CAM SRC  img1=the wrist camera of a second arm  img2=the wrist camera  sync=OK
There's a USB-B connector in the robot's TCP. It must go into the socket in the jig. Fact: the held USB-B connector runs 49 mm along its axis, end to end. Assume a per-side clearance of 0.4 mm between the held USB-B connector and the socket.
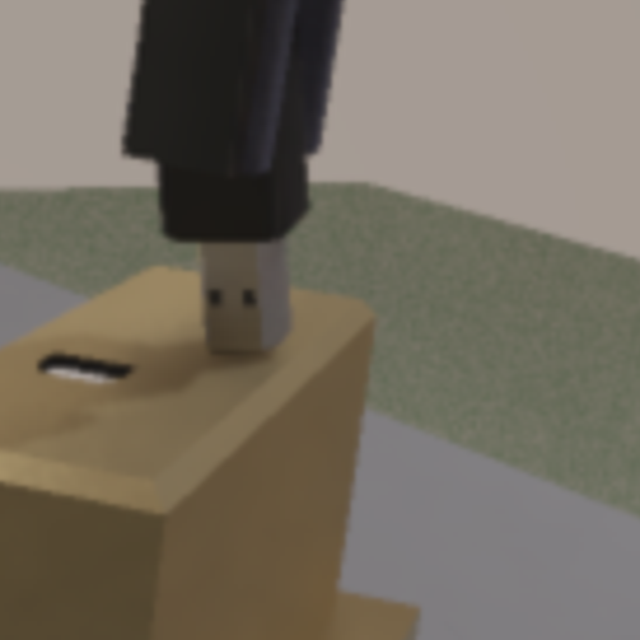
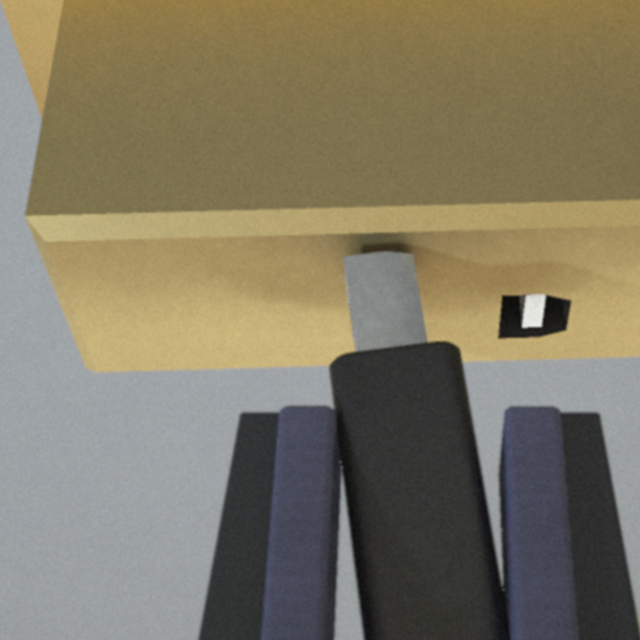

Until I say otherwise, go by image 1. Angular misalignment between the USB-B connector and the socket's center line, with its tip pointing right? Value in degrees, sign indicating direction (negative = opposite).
10

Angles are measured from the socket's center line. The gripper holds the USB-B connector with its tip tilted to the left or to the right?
The tip is tilted to the right.

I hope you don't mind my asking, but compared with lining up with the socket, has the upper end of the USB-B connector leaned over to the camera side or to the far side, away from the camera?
Camera side

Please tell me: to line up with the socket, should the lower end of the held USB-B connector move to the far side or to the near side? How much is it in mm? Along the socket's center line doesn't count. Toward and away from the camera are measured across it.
Near side, 14 mm

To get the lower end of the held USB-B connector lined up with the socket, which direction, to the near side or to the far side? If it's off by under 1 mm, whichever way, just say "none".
Near side

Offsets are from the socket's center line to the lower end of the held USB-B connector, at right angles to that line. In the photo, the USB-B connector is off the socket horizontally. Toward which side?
The right side

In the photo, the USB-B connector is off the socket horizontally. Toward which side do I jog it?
The left side
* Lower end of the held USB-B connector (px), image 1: [245, 341]
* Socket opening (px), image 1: [83, 367]
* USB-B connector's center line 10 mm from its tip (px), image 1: [238, 245]
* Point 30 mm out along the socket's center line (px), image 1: [113, 51]
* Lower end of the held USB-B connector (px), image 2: [378, 268]
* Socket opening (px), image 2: [534, 316]
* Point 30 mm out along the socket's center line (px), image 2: [559, 558]
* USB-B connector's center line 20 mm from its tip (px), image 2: [405, 442]
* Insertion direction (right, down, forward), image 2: [-0.04, -0.83, 0.56]
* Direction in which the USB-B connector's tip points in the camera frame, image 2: [-0.15, -0.90, 0.42]
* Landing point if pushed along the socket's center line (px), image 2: [378, 261]
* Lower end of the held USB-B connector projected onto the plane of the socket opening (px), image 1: [244, 350]

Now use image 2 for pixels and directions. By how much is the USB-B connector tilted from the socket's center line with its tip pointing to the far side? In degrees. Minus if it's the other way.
-9

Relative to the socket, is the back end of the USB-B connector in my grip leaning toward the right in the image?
Yes

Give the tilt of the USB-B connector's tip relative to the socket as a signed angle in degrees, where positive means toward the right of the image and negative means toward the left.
-6°
